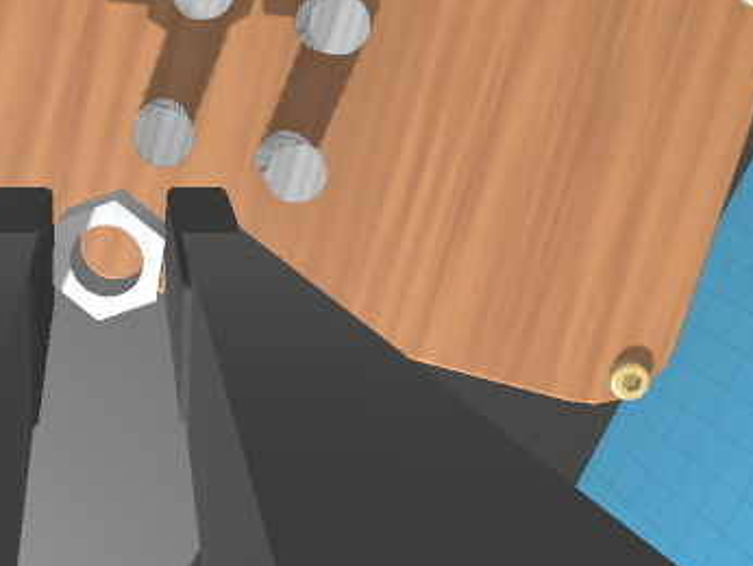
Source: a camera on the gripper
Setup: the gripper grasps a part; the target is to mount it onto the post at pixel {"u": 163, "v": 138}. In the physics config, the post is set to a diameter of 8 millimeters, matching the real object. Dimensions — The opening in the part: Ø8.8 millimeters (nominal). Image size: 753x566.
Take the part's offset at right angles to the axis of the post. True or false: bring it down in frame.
False
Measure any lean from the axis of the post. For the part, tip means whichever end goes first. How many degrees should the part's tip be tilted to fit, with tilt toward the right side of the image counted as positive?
-5.8°
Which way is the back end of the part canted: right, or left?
It's canted left.
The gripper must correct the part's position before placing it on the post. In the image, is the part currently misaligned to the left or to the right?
To the left
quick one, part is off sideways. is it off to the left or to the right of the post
to the left
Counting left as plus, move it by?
-6 mm
